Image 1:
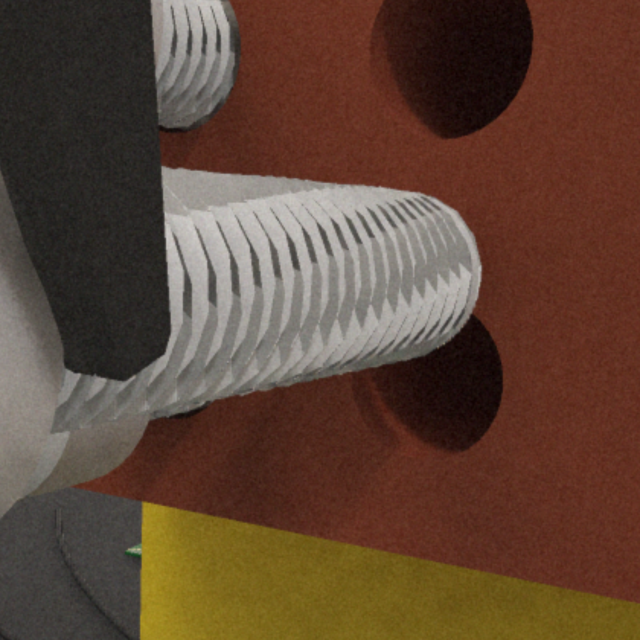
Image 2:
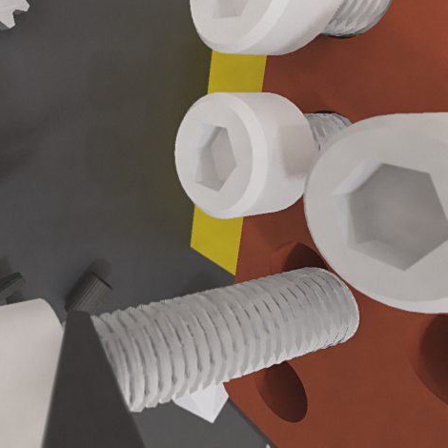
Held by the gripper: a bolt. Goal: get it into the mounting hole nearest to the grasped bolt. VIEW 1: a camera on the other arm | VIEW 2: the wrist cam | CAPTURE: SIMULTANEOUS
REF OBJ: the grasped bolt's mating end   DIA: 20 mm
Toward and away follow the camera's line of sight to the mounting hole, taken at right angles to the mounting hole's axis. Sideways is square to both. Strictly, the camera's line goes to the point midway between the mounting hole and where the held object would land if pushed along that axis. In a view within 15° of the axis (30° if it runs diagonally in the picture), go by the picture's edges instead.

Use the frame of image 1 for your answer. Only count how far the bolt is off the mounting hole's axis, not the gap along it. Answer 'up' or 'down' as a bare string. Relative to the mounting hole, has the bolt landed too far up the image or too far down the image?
up
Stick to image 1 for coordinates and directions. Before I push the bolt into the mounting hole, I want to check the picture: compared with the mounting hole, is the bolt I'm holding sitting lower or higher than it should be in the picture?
higher
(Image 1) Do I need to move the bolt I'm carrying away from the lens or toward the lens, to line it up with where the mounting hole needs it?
I need to move it away from the lens.
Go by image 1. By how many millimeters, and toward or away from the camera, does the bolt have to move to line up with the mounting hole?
3 mm away from the camera.
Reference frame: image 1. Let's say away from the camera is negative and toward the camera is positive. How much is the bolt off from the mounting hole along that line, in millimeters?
+3 mm
